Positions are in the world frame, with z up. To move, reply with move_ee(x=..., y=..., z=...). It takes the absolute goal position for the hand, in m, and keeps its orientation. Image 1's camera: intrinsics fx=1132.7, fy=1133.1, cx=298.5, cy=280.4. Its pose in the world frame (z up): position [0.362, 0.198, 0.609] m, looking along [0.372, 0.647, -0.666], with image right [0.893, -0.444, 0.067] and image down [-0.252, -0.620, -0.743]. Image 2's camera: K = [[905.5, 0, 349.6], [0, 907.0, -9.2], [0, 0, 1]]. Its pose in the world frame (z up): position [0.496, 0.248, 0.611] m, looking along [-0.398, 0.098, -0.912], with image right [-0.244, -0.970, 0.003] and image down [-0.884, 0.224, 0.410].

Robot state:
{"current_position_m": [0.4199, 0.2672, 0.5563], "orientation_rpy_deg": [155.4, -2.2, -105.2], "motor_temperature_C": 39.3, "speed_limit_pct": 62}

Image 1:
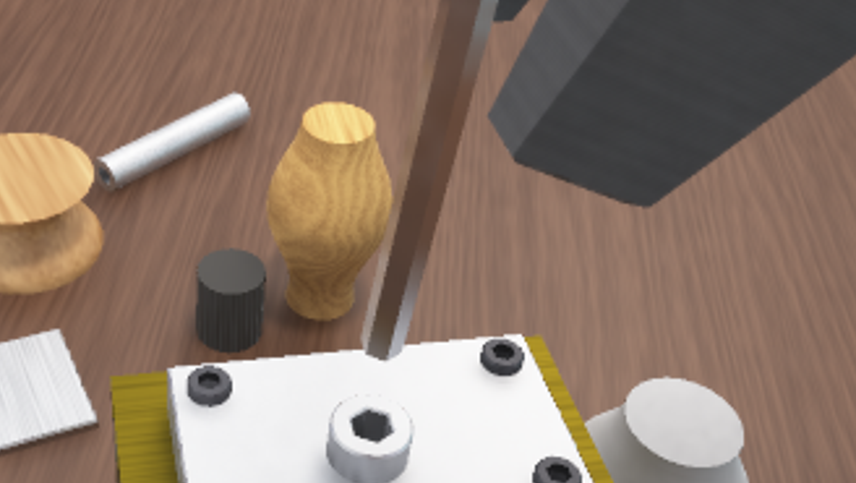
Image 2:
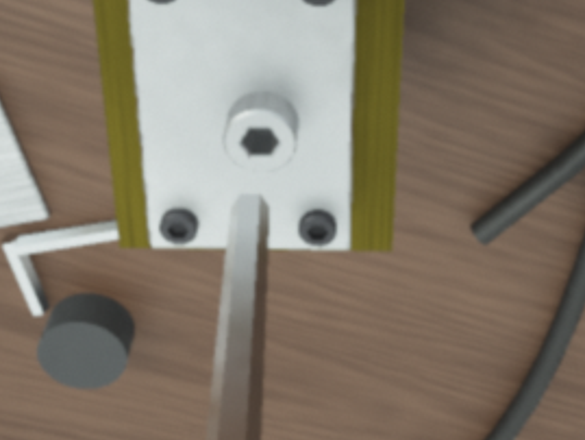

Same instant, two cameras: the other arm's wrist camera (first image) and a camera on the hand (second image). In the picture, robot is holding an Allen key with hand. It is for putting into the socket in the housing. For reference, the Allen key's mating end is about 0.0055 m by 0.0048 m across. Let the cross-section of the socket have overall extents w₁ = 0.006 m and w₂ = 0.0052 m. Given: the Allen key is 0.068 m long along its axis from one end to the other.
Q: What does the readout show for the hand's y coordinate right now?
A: 0.2672 m
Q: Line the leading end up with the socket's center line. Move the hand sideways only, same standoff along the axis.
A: move_ee(x=0.4204, y=0.2670, z=0.5563)
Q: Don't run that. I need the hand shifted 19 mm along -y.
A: move_ee(x=0.4199, y=0.2482, z=0.5563)
